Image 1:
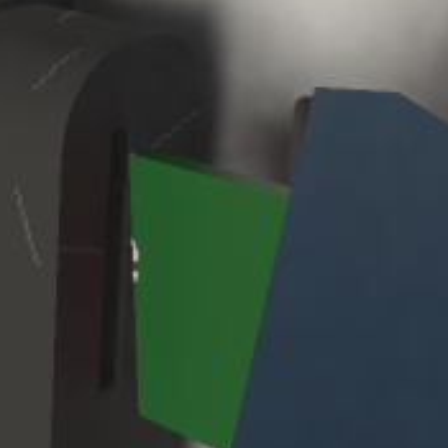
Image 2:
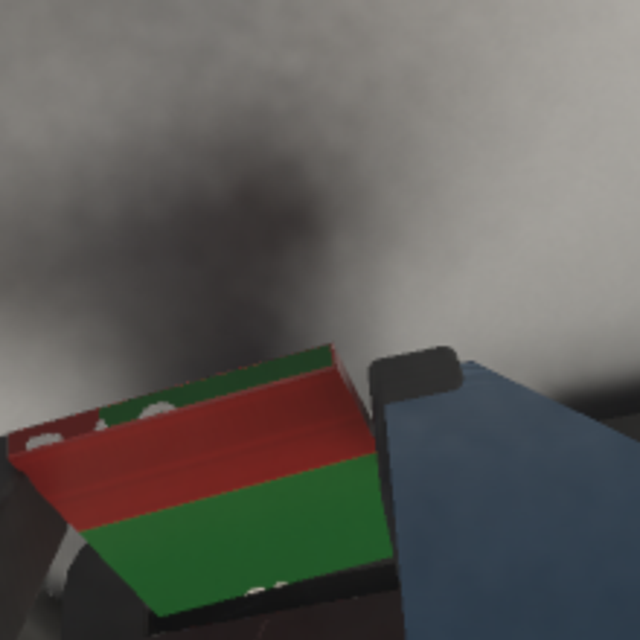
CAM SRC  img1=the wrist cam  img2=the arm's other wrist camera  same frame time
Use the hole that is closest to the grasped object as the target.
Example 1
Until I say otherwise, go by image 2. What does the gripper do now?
Tilt the grasped object's rear end 8 deg to the right and 14 deg further from the camera, pivoting on its leading end. Shift the grasped object 1.0 mm to the left. Then guide it straight in.
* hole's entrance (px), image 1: x=116, y=264
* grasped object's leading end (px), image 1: x=141, y=283
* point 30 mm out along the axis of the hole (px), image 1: x=437, y=367
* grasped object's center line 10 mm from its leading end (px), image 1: x=223, y=314
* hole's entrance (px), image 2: x=286, y=593
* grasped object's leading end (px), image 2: x=291, y=571
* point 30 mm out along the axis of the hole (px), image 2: x=207, y=348
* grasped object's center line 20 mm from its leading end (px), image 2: x=220, y=473
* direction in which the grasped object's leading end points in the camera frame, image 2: [0.26, 0.55, 0.79]
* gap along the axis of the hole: 2.7 mm
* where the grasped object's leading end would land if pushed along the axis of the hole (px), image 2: x=297, y=591
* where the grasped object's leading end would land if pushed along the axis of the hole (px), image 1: x=115, y=275
